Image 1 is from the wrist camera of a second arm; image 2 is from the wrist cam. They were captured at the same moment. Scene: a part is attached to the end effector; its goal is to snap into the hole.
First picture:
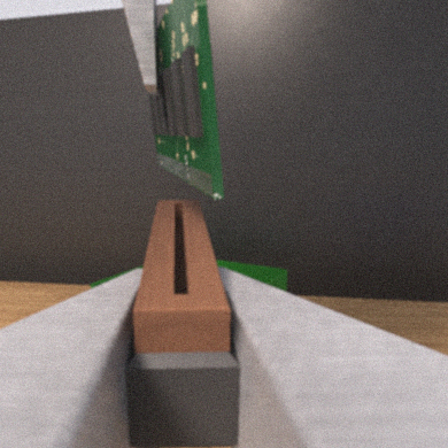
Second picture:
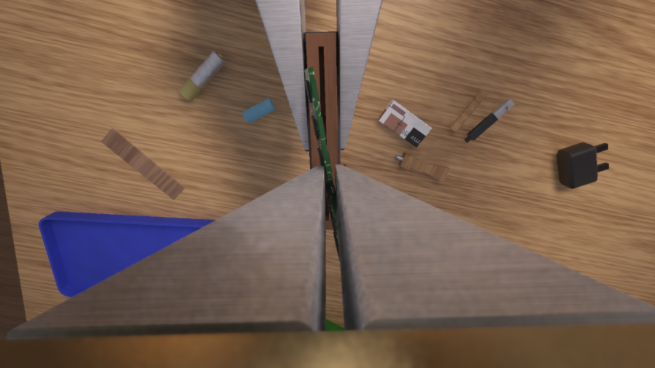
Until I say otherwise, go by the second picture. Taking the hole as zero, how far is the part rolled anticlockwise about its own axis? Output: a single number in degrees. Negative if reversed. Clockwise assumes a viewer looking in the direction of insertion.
8

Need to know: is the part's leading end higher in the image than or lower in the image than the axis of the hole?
lower

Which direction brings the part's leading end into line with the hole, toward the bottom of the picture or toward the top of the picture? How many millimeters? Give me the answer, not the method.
9.4 mm up

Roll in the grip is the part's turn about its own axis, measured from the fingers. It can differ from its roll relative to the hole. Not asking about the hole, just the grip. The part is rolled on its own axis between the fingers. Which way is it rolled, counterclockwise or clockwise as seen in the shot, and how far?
Counterclockwise, 8°

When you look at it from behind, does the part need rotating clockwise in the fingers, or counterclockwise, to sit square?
clockwise

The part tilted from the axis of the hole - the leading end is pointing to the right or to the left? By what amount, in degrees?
6 degrees left
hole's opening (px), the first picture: (179, 232)
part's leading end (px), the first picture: (180, 176)
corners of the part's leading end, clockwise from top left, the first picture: (158, 165), (163, 164), (221, 197), (212, 198)
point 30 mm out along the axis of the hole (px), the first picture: (177, 97)
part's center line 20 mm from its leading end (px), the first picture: (170, 90)
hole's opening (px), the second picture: (324, 141)
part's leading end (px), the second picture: (323, 166)
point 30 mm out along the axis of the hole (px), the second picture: (323, 156)
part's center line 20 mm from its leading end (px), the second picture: (328, 179)
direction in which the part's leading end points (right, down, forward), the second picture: [-0.11, -0.32, 0.94]
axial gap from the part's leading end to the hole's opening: 12.1 mm
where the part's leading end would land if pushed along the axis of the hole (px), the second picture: (323, 159)
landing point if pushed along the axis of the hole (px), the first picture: (180, 224)
